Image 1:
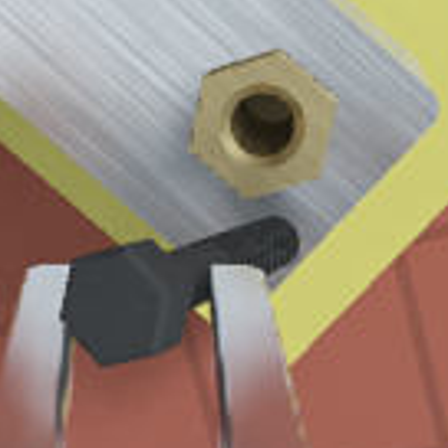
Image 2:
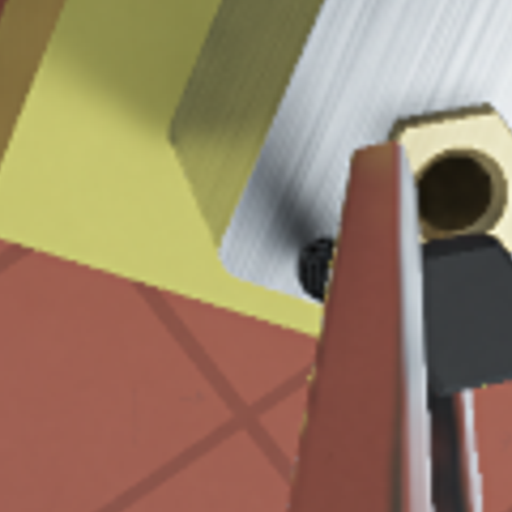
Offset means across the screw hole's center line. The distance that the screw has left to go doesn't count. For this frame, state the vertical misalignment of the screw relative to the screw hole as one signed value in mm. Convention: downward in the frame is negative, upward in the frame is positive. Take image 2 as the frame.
-6.9 mm

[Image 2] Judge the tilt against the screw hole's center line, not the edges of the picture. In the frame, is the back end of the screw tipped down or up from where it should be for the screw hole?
up

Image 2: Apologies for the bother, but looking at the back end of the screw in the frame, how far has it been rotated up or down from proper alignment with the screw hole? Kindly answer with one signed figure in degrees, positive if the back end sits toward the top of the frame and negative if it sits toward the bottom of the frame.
+17°

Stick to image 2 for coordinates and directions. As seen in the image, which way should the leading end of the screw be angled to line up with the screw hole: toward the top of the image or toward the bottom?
top

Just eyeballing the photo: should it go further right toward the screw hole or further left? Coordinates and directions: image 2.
It should go further right.

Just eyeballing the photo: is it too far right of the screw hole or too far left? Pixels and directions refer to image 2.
It's too far left.
